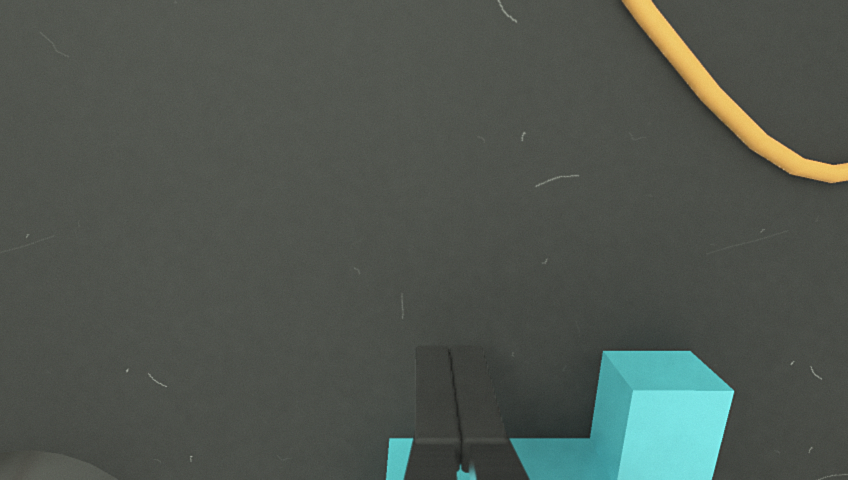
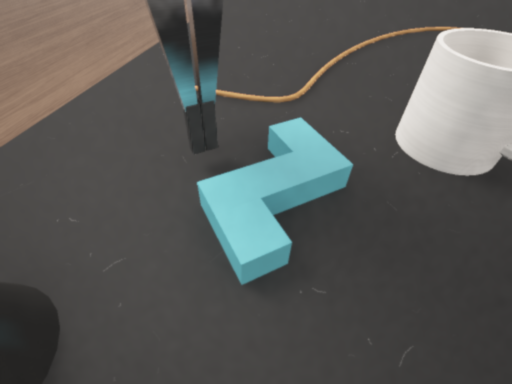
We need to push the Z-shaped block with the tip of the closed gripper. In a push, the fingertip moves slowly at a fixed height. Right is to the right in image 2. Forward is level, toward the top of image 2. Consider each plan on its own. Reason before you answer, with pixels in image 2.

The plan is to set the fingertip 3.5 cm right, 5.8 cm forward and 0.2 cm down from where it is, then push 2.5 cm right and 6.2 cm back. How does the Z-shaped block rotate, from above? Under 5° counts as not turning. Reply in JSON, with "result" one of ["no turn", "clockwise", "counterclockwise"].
Center of mass: (277, 184)
Path: (252, 110) to (285, 155)
Looking along the push, its line passes 1.8 cm left of the center of mass.
Pushing on the left turns it clockwise.
Answer: {"result": "clockwise"}

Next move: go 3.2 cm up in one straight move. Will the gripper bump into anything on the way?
Path of the gripper's tip: (204, 148) to (199, 108)
Height above the table: 1.3 cm to 4.6 cm
Nothing is in the way.
Answer: No

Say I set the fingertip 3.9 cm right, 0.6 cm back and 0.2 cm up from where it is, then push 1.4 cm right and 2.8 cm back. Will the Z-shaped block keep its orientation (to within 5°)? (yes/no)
Center of mass: (277, 184)
Path: (256, 151) to (278, 179)
The line of the push goes through the center of mass.
That leaves almost no lever to turn it.
Answer: yes

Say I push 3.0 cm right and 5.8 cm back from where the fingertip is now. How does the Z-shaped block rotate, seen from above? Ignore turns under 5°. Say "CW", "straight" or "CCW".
Center of mass: (277, 184)
Path: (204, 148) to (242, 208)
Looking along the push, its line passes 3.1 cm right of the center of mass.
Pushing on the right turns it counterclockwise.
Answer: CCW

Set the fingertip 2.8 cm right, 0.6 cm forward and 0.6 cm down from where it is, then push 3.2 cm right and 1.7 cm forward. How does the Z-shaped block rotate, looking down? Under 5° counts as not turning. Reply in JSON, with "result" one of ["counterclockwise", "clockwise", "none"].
Center of mass: (277, 184)
Path: (243, 150) to (283, 138)
Looking along the push, its line passes 4.7 cm left of the center of mass.
Pushing on the left turns it clockwise.
Answer: {"result": "clockwise"}

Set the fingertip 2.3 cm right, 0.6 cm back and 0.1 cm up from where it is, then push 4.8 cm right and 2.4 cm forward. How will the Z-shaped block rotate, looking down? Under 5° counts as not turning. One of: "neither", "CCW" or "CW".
Center of mass: (277, 184)
Path: (235, 152) to (297, 134)
Looking along the push, its line passes 3.8 cm left of the center of mass.
Pushing on the left turns it clockwise.
Answer: CW

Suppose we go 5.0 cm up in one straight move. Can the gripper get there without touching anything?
Path of the gripper's tip: (204, 148) to (195, 83)
Height above the table: 1.3 cm to 6.3 cm
Nothing is in the way.
Answer: Yes
